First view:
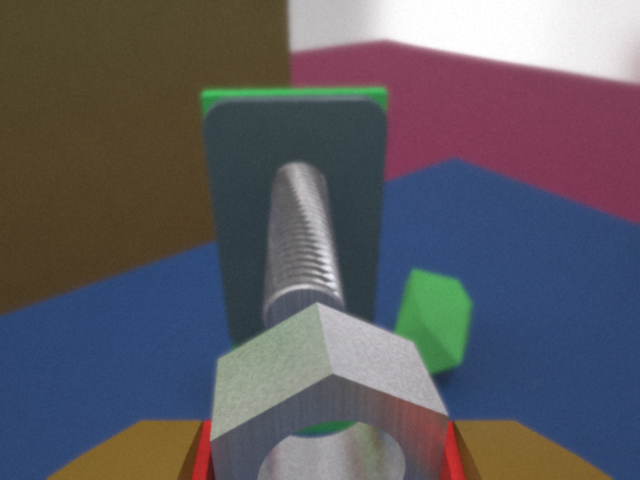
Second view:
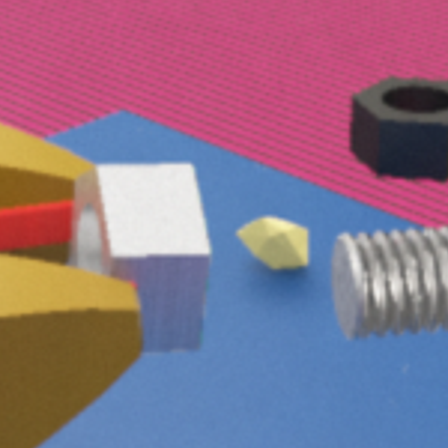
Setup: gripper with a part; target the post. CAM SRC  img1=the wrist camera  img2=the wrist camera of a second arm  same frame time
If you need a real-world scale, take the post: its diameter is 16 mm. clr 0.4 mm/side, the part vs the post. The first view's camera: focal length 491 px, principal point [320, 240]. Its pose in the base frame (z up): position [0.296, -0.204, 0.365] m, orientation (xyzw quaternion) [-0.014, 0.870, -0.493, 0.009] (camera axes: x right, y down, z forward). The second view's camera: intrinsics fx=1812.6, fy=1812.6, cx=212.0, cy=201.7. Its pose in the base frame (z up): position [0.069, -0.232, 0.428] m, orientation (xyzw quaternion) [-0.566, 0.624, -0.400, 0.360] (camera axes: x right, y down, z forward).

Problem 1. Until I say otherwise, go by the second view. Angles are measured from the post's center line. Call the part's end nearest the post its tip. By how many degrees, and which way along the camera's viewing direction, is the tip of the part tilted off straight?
6° away from the camera
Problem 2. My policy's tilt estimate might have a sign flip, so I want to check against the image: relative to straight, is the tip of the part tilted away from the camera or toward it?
The tip is tilted away from the camera.
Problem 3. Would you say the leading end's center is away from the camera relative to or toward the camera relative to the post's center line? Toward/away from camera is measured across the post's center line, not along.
Toward
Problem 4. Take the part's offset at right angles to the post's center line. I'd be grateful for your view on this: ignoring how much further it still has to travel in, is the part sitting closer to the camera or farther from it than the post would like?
closer
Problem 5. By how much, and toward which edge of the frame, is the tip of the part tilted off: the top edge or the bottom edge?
3° toward the bottom edge
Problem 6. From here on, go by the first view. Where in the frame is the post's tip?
[304, 319]
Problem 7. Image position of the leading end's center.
[318, 392]
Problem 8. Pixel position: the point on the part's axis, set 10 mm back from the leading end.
[328, 451]
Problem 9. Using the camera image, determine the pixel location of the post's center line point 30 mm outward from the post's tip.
[311, 465]
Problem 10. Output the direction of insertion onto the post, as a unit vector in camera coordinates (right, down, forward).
[-0.06, -0.51, 0.86]
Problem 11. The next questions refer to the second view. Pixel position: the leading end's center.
[183, 260]
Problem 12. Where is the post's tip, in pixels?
[343, 287]
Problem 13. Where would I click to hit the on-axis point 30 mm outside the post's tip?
[140, 305]
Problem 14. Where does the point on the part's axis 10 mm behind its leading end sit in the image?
[114, 262]
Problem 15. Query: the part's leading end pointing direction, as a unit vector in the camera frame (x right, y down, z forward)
[0.96, -0.01, 0.27]
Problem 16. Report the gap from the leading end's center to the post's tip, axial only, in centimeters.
2.40 cm
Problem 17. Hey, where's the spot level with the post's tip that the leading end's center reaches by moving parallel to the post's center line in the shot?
[347, 247]
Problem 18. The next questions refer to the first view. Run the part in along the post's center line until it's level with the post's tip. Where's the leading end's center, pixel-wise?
[311, 288]
